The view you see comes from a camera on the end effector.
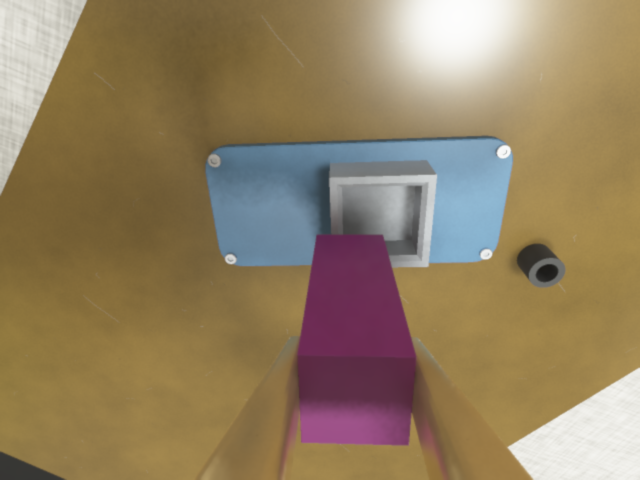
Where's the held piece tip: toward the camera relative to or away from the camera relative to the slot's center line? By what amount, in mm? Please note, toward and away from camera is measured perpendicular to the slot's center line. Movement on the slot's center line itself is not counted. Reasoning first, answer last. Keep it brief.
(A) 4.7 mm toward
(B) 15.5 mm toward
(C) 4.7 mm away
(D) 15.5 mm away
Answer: Tip at (349, 264), slot at (381, 224)
Gap along the axis ≈ 3.3 mm
Pushed straight in, it lands at (349, 260)
Its miss has a component of 31.5 px away from the camera
Scale that way ≈ 2.03 px/mm
Offset = 31.5 / 2.03 = 15.5 mm
Answer: D
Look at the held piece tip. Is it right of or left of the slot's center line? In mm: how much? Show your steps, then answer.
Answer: Tip at (349, 264), slot at (381, 224)
Gap along the axis ≈ 3.3 mm
Pushed straight in, it lands at (349, 260)
Its miss has a component of 36.8 px left
Scale that way ≈ 2.33 px/mm
Offset = 36.8 / 2.33 = 15.8 mm
Answer: 15.8 mm left
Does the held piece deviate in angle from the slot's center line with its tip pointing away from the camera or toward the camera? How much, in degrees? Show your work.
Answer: If it were straight, the held piece would be seen about 31° from end-on
It's seen about 25° from end-on
Its tail end leans 31 - 25 = 6° toward the camera, so its tip points away from the camera
Answer: 6 deg away
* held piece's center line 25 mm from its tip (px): (350, 292)
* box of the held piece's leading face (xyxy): [316, 234, 382, 293]
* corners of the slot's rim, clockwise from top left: (342, 189), (423, 187), (417, 257), (343, 258)
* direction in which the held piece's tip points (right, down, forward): [0.05, -0.37, 0.93]
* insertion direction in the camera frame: [0.04, -0.46, 0.88]
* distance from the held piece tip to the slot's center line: 22.1 mm
